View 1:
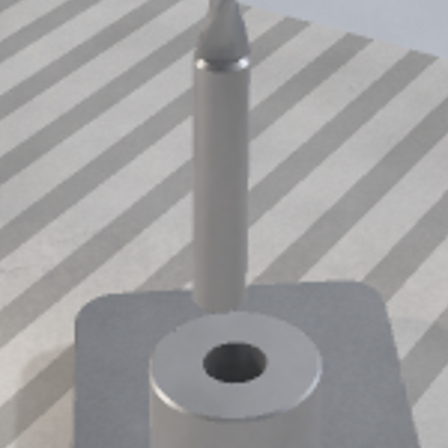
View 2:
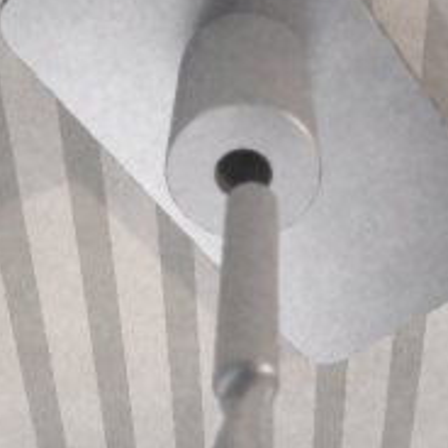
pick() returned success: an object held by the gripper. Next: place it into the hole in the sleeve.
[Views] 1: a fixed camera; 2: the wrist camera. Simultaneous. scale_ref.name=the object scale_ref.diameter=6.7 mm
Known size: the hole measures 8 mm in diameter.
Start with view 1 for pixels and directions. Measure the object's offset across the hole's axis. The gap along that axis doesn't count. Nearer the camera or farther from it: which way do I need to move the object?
Farther from it.
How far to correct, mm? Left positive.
-2 mm
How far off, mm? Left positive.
2 mm
